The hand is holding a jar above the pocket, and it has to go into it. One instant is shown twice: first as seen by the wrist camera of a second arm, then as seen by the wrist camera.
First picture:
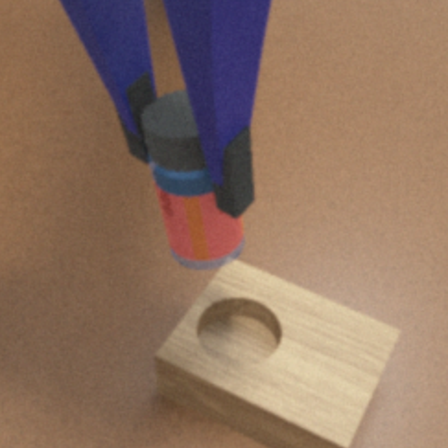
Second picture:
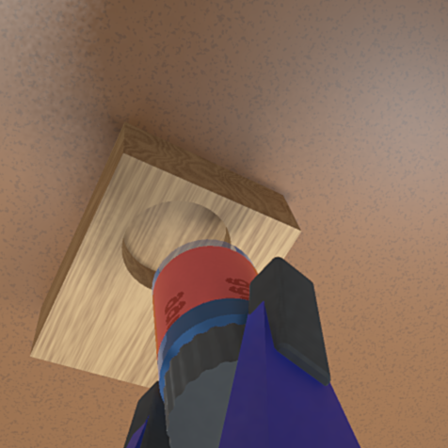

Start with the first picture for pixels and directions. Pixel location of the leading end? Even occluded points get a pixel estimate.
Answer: [208, 246]
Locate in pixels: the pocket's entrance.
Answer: [239, 330]
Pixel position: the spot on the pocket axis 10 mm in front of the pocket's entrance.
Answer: [241, 315]
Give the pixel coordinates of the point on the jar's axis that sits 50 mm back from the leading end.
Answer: [187, 130]
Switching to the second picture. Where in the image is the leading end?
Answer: [205, 285]
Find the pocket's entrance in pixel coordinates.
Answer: [177, 249]
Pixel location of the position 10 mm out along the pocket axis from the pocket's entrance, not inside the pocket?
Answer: [179, 265]
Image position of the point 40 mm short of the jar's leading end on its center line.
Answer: [229, 370]
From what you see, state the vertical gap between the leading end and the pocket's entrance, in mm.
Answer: 44 mm
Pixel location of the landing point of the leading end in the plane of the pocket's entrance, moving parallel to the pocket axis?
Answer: [191, 210]
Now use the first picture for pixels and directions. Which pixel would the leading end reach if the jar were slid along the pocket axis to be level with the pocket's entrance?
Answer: [205, 319]
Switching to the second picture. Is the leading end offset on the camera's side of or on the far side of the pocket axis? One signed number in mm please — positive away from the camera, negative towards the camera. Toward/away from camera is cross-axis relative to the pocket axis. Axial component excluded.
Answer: -14
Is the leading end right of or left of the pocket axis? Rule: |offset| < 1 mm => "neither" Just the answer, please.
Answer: right
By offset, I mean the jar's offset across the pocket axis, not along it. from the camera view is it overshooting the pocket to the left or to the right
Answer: to the right
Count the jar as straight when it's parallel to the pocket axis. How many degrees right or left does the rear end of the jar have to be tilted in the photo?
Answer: 2° left.
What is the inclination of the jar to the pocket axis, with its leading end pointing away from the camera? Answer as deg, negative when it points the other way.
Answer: 9
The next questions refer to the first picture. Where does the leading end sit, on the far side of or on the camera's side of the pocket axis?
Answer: far side
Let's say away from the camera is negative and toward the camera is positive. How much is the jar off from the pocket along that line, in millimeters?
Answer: -5 mm
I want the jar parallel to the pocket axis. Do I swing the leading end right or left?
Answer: left
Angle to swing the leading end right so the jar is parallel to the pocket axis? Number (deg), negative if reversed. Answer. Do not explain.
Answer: -9
